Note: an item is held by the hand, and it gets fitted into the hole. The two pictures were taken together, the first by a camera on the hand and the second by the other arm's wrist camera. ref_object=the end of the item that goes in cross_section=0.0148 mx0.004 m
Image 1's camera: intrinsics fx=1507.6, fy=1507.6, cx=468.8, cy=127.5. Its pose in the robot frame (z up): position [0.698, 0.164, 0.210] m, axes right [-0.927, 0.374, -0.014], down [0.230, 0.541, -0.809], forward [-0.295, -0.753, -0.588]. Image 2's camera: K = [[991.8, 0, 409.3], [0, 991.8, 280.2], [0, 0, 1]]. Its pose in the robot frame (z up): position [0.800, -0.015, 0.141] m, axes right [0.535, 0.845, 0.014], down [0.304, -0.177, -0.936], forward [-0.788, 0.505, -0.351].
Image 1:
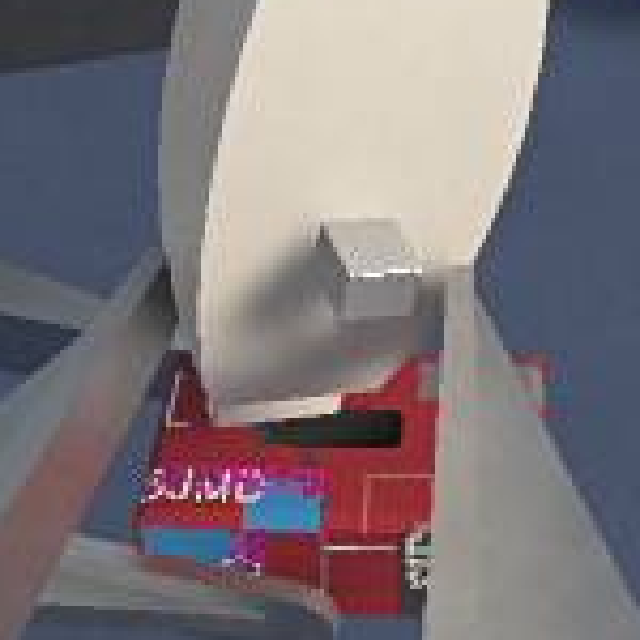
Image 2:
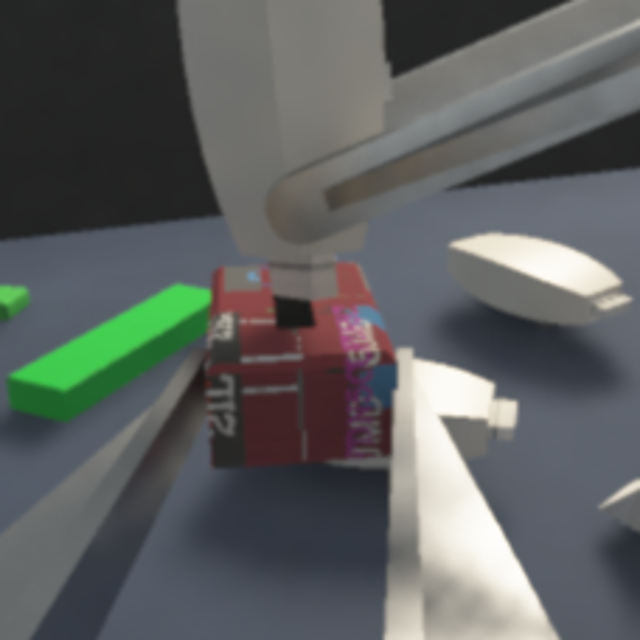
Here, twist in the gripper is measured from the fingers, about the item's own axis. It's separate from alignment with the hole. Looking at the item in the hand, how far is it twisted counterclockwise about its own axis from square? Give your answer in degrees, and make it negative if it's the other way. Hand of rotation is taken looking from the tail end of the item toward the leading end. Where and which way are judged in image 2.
+24

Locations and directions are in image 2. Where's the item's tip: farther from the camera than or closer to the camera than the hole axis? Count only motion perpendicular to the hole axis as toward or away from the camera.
Closer

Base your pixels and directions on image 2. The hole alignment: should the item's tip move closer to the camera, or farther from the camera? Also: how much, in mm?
Farther, 6.0 mm

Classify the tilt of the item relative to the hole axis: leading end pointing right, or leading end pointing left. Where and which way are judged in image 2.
Right

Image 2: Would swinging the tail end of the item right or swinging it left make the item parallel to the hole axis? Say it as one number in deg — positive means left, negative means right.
-4

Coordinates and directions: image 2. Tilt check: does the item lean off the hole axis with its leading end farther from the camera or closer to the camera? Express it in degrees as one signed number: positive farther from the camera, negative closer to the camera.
-13

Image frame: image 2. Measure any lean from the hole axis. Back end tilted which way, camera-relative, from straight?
Away from the camera.

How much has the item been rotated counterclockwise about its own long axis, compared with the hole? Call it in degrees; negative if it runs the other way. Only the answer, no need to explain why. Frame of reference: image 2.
+24
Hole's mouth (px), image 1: (329, 427)
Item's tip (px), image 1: (271, 407)
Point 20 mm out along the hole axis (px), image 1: (322, 297)
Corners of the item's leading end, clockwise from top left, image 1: (206, 402), (325, 389), (336, 412), (215, 427)
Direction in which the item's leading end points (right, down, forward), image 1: [-0.24, 0.82, 0.52]
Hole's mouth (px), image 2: (293, 309)
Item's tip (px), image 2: (304, 295)
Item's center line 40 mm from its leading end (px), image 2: (275, 22)
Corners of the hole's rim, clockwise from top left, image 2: (272, 292), (309, 290), (317, 328), (276, 330)
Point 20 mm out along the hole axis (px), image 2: (290, 184)
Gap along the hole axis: 4.4 mm
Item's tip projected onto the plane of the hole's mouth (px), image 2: (304, 323)
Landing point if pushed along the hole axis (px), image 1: (274, 434)
